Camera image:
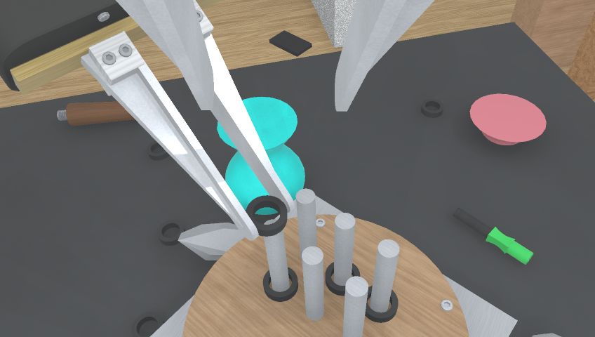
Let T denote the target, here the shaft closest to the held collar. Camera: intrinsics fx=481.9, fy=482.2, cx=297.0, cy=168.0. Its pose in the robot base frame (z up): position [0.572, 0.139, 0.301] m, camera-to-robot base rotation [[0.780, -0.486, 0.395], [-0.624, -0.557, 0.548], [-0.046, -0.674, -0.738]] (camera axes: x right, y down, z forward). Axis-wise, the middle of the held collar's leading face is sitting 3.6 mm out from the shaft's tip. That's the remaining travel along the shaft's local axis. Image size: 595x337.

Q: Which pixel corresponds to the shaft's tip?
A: [272, 227]
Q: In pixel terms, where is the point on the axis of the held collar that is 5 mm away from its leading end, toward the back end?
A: [266, 213]
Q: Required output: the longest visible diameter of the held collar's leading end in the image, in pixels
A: 41
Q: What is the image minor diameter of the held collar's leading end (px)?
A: 35
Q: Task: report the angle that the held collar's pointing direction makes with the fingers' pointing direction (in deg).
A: 57
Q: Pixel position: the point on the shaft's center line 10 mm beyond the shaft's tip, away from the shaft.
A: [270, 215]
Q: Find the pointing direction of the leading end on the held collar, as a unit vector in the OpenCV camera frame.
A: [-0.04, 0.62, 0.79]
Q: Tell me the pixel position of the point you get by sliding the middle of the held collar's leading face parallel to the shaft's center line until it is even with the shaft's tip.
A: [267, 223]
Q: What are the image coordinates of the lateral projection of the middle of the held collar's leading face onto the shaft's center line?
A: [271, 223]
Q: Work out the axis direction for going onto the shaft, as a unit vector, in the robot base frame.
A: [0.00, 0.00, -1.00]
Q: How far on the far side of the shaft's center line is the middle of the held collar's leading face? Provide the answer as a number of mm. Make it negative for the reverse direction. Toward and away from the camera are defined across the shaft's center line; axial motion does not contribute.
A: 3
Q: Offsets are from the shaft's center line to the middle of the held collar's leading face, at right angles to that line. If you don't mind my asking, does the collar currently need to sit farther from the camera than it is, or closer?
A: closer
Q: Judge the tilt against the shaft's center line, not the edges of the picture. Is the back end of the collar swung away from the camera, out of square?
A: No
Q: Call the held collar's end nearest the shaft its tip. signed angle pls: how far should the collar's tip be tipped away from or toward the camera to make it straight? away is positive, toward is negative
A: -5°
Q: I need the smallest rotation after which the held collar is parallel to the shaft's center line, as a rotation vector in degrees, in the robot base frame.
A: [-6, -1, 0]
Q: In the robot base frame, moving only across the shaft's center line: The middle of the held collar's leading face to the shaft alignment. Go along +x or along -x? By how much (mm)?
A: 0 mm
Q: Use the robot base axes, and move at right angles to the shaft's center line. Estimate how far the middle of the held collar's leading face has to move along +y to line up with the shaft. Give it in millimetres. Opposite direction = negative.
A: -4
